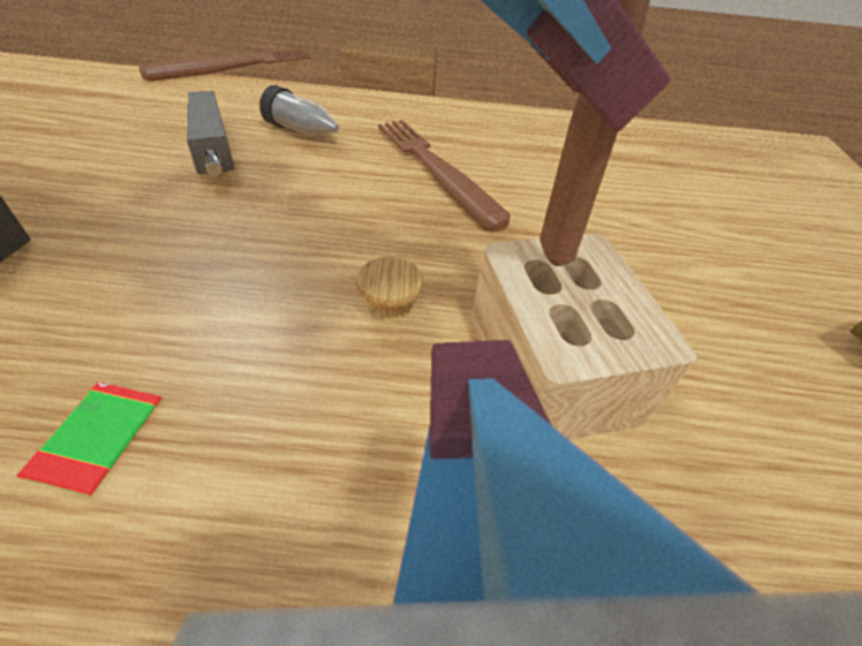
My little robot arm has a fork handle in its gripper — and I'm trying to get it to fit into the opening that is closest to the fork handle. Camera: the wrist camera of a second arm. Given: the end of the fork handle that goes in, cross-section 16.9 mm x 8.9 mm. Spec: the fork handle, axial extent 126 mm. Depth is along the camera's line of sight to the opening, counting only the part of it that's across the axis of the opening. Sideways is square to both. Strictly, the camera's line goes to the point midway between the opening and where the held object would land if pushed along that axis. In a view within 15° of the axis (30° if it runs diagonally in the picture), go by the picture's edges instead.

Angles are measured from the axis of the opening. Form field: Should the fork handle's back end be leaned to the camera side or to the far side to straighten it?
The back end should be leaned 2° to the camera side.
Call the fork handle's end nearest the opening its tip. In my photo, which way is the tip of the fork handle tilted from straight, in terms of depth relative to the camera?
Toward the camera
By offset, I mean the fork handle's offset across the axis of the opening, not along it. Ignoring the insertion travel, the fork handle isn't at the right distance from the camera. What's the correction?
Bring it closer to the camera.
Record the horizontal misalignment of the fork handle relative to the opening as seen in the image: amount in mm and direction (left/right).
2 mm right
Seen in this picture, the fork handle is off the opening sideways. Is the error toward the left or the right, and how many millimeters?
Toward the right, 2 mm
